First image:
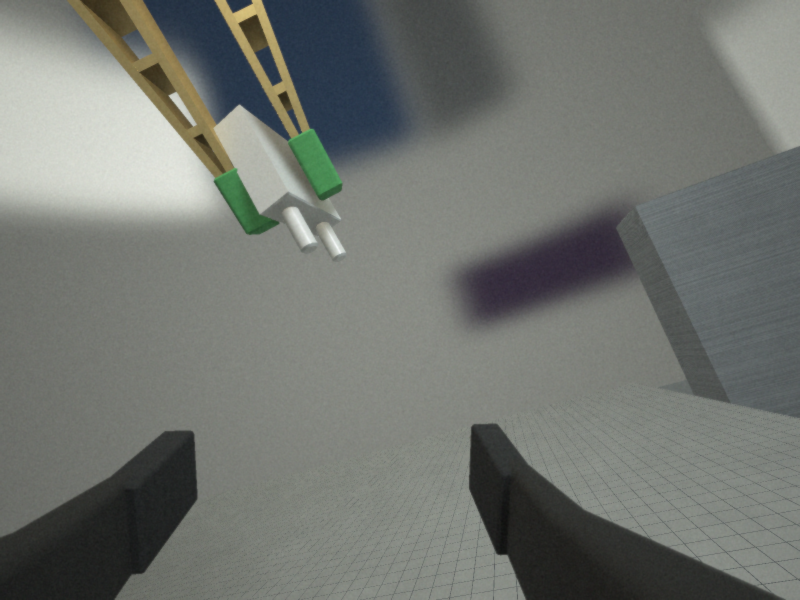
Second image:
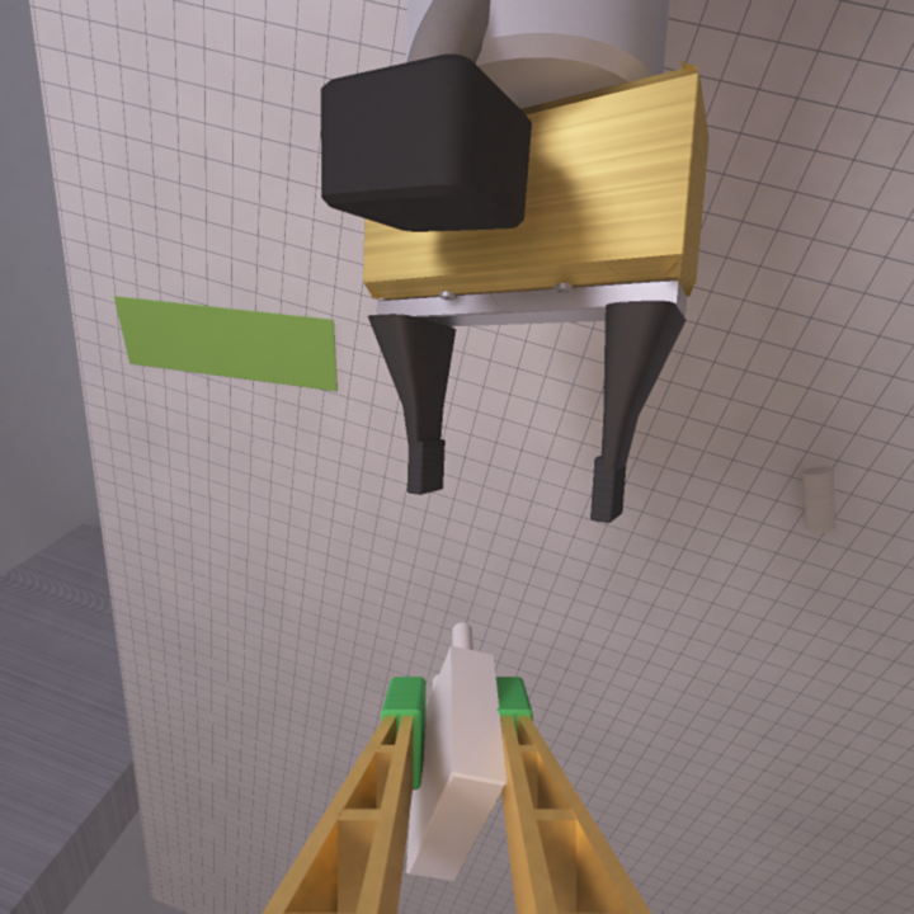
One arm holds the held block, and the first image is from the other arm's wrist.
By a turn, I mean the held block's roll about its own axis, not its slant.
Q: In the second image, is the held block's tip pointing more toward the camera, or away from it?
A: away
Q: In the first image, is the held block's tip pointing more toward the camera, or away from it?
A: toward
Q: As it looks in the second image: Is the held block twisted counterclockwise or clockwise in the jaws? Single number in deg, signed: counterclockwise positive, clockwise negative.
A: -17
